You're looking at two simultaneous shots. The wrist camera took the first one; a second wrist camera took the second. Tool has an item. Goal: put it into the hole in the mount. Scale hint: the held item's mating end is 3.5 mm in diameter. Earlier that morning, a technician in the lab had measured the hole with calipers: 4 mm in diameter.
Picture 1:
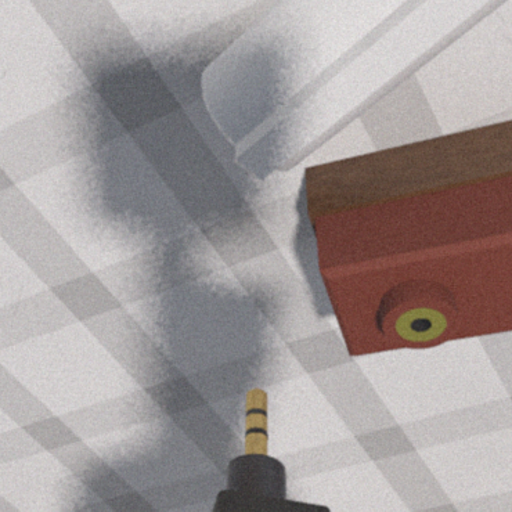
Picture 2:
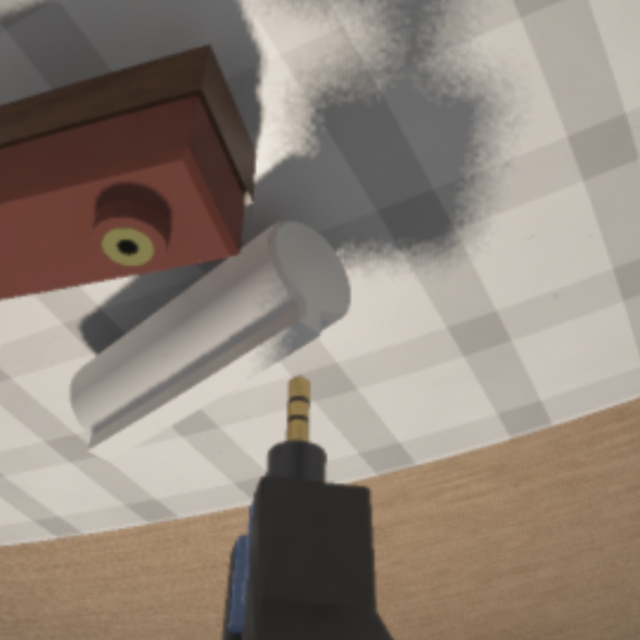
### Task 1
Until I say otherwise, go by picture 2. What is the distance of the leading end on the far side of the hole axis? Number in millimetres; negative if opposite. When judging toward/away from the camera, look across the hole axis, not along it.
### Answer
3

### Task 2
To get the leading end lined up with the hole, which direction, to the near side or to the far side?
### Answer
Near side
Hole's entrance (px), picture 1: (420, 324)
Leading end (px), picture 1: (257, 393)
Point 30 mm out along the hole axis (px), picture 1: (450, 470)
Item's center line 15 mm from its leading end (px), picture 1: (256, 476)
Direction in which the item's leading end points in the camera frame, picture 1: [0.08, -0.61, 0.79]
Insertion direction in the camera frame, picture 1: [0.09, -0.61, 0.79]
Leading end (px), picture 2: (299, 380)
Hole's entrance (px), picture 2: (127, 247)
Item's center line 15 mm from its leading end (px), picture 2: (296, 461)
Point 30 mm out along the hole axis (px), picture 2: (94, 385)
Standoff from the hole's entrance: 22 mm
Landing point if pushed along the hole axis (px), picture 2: (302, 279)
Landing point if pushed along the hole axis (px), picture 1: (257, 293)
